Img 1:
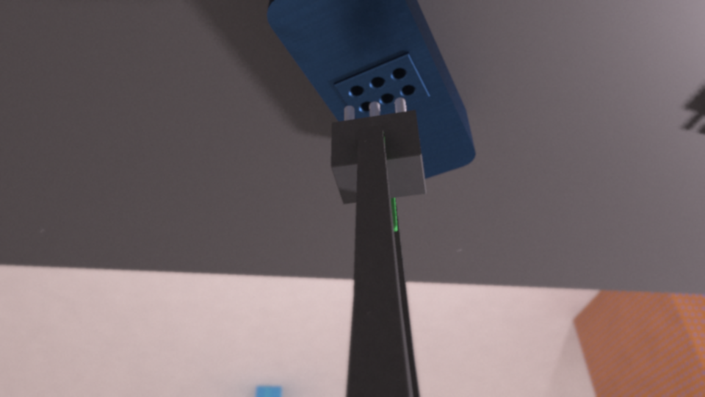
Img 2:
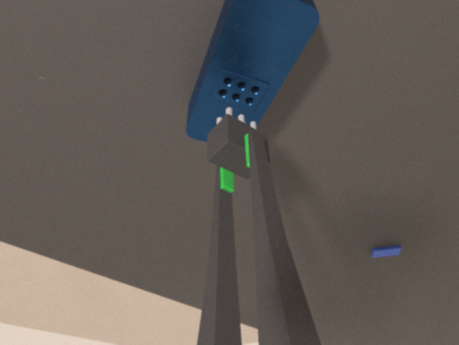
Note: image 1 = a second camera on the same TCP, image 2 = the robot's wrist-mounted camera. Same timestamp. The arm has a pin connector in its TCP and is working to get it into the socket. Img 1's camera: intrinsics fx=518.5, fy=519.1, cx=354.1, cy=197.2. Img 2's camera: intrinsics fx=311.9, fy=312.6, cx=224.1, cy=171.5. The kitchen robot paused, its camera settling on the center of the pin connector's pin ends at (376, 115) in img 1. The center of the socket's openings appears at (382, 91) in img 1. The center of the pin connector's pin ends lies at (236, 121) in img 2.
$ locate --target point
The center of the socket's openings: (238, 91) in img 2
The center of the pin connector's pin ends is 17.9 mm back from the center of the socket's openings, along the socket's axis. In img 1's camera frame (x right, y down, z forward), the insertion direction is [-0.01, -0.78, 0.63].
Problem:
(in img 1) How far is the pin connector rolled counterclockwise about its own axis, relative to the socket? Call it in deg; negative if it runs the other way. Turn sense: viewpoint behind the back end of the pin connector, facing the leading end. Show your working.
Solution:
Across its leading end, its midline runs from (348, 119) to (404, 110)
Matched to the socket, that would run from (351, 125) to (402, 105)
So it's rolled about 16° clockwise
Final answer: -16
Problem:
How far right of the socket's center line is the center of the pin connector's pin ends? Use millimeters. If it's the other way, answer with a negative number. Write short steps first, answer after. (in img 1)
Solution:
Leading end at (376, 115), socket at (382, 91)
Gap along the axis ≈ 17.9 mm
Pushed straight in, it lands at (374, 79)
Its miss has a component of 7.3 px left
Scale that way ≈ 2.91 px/mm
Offset = 7.3 / 2.91 = 2.5 mm
Final answer: -2.5
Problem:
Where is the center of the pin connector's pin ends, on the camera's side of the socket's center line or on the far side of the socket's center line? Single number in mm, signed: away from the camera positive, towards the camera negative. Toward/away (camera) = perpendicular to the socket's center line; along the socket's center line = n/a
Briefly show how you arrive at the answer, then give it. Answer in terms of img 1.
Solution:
Img 1: leading end at (376, 115), socket at (382, 91)
Img 2: leading end at (236, 121), socket at (238, 91)
Let g be the gap along the axis, d the offset away from img 1's camera, and s the offset to the right in img 1
s ≈ -2.5 mm
In img 1 it looks 7.2 mm out along the axis: 0.64 g + 0.77 d + 0.01 s = 7.2
In img 2 it looks 15.1 mm out along the axis: 0.6 g - 0.54 d - 0.59 s = 15.1
Solving: g = 17.8 mm, d = -5.4 mm
Final answer: -5.4
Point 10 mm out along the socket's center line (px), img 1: (383, 110)
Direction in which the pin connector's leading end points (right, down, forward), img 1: [-0.01, -0.77, 0.64]
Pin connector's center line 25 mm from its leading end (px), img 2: (238, 157)
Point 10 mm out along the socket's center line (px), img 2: (239, 103)
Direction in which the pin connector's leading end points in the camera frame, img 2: [-0.01, -0.78, 0.62]
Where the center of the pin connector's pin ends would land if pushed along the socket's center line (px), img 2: (235, 100)
